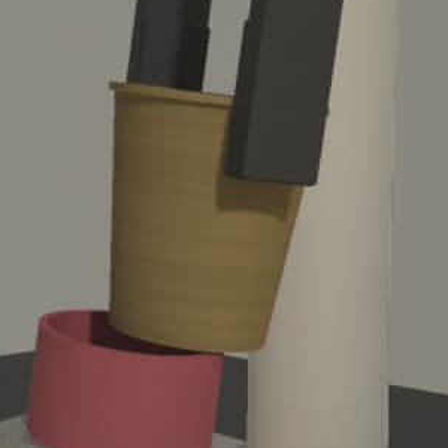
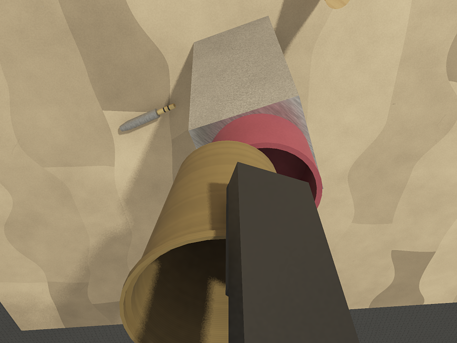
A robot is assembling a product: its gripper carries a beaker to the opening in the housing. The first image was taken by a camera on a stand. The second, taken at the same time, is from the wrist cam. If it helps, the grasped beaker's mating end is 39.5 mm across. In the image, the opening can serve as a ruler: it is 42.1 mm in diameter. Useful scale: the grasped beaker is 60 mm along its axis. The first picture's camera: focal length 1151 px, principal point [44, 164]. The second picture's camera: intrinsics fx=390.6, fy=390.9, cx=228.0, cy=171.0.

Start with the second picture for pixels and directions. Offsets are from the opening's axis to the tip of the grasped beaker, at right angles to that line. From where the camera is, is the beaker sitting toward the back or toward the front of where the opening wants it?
front
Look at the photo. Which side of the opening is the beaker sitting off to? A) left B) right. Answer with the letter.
A
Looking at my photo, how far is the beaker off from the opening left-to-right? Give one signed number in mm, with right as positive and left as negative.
-14.0 mm
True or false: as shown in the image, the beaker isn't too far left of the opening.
False
